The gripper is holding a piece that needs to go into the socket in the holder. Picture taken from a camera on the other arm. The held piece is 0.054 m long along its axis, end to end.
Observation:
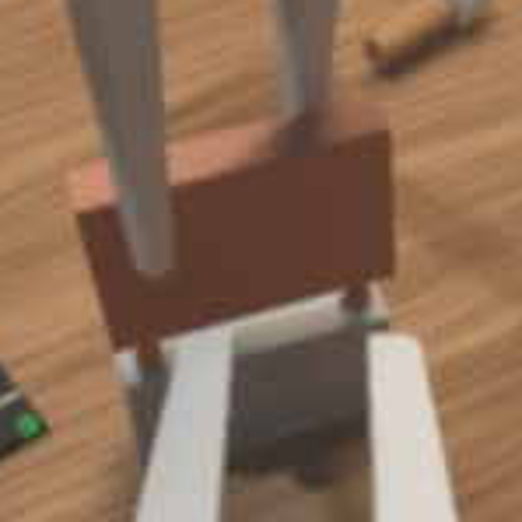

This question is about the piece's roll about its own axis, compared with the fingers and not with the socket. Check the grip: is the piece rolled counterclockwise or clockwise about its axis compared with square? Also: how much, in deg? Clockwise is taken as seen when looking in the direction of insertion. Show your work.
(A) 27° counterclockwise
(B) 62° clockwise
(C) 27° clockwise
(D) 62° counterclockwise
Across its lower end, its midline runs from [139, 366] to [370, 301]
Square in the fingers, that would run from [164, 405] to [341, 266]
So it's rolled about 27° clockwise
Answer: C

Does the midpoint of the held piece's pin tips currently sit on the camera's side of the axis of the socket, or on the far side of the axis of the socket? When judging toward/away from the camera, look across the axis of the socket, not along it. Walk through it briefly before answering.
Lower end at [255, 334], socket at [251, 327]
Gap along the axis ≈ 1.5 mm
Pushed straight in, it lands at [256, 338]
Its miss has a component of 11.3 px towards the camera
Scale that way ≈ 3.59 px/mm
Offset = 11.3 / 3.59 = 3.1 mm
Answer: camera's side
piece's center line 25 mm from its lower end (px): [243, 256]
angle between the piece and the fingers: 4°
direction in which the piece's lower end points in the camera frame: [0.07, 0.68, 0.73]
